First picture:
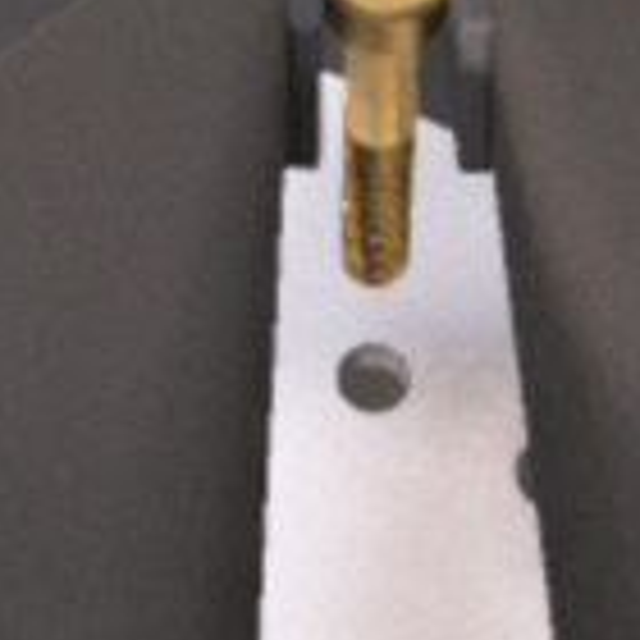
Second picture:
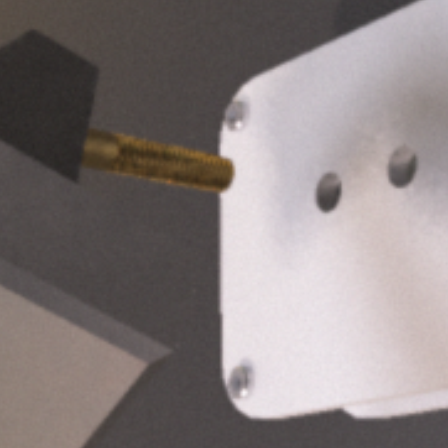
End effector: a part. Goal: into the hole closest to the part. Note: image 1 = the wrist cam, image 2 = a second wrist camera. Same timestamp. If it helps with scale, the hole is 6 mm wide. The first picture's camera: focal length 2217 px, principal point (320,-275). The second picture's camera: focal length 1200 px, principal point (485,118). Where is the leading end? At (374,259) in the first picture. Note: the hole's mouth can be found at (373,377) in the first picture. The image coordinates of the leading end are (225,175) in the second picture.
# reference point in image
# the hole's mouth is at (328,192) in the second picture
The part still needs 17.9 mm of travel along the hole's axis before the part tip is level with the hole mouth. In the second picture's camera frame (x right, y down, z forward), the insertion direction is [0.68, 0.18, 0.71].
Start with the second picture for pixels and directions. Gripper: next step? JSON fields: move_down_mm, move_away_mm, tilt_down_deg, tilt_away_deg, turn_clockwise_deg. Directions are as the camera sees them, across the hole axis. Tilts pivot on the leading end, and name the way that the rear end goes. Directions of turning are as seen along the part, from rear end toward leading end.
{"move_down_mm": -0.1, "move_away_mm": -0.1, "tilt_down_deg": 1, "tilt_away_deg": -1, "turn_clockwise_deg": 0}

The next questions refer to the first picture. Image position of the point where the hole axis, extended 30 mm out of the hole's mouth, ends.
(378,167)

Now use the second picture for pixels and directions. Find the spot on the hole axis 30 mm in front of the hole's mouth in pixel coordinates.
(145,161)

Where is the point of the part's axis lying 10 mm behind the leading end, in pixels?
(159,162)

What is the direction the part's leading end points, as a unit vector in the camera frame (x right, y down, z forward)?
[0.68, 0.20, 0.70]

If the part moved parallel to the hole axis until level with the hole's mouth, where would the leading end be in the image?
(328,192)

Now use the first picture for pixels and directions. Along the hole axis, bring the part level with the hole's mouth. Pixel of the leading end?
(371,377)
